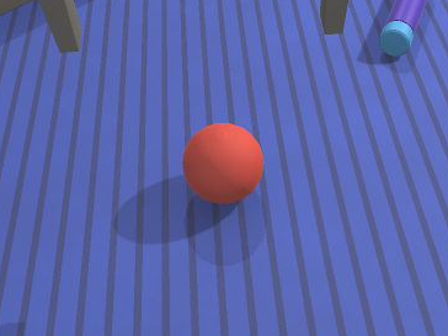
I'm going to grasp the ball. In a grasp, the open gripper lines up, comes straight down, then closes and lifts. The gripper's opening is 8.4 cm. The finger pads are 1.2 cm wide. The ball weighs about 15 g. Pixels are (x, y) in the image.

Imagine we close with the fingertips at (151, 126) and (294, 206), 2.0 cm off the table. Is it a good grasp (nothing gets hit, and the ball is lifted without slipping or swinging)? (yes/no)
yes
